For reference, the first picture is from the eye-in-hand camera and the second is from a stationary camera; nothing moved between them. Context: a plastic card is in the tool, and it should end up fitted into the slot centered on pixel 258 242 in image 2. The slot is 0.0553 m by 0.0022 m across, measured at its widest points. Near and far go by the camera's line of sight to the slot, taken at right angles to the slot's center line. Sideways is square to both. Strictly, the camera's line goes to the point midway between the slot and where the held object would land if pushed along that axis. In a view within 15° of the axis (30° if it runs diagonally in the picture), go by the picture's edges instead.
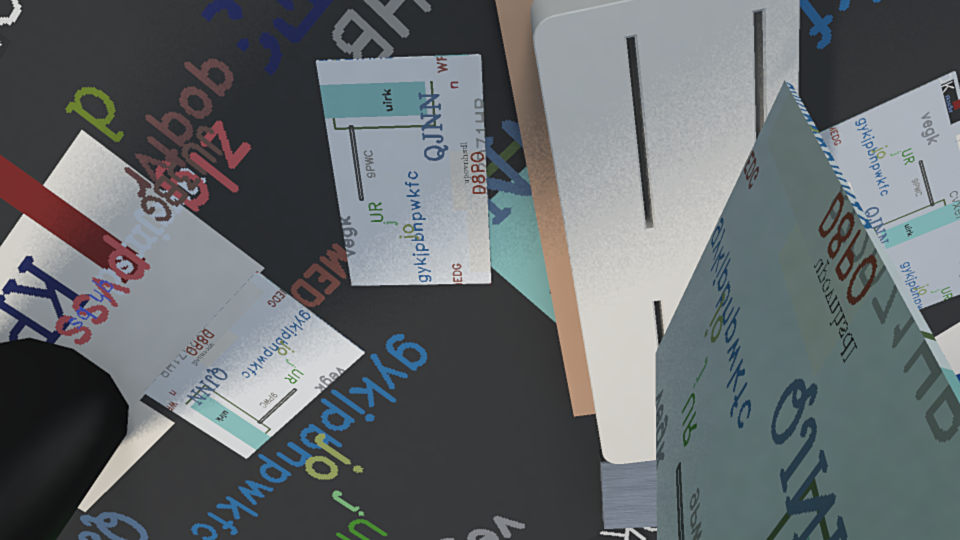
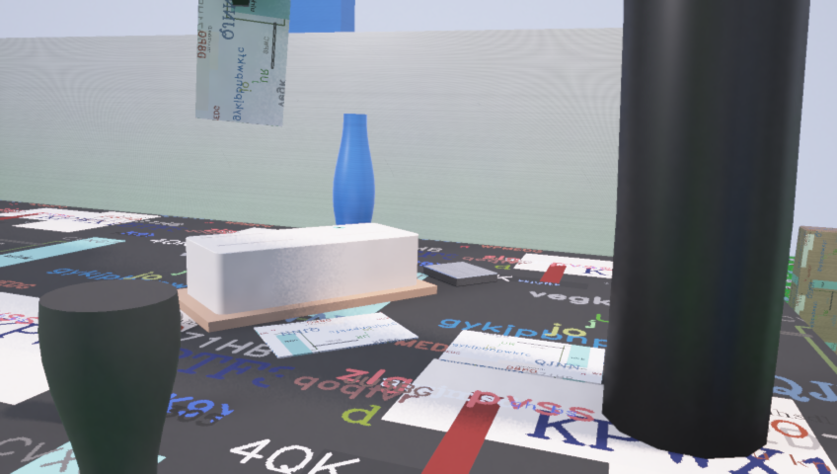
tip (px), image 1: (714, 234)
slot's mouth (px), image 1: (641, 140)
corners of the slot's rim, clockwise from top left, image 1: (626, 39), (635, 37), (653, 227), (646, 229)
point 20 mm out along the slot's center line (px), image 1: (653, 167)
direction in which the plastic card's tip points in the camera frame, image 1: [0.20, -0.52, 0.83]
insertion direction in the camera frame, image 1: [0.04, -0.50, 0.87]
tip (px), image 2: (239, 122)
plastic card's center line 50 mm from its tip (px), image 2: (243, 41)
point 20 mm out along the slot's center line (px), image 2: (258, 212)
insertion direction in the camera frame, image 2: [-0.03, 0.98, 0.17]
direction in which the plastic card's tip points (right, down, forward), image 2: [-0.13, 0.95, 0.30]
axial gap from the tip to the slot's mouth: 79.2 mm
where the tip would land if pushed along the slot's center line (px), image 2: (241, 243)
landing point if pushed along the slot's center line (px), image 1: (641, 98)
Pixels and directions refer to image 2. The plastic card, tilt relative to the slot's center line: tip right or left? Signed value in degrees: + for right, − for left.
-3
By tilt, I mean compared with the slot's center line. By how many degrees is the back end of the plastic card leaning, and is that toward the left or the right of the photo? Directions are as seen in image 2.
3°, toward the right.
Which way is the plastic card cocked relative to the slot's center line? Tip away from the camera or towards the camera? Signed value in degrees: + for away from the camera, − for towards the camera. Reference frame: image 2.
9
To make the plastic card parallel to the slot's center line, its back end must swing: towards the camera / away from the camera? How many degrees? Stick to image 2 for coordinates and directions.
away, 9°
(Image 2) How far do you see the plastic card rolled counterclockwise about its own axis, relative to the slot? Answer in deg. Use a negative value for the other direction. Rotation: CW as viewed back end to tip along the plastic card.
-25
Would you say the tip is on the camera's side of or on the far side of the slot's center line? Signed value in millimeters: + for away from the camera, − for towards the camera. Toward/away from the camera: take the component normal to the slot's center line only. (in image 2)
-3.4
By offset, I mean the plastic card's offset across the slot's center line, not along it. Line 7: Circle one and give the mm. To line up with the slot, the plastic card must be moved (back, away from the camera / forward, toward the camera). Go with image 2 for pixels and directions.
Back, away from the camera, 3.4 mm
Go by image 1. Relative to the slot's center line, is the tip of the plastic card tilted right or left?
right
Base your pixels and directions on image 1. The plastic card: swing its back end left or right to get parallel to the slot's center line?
right
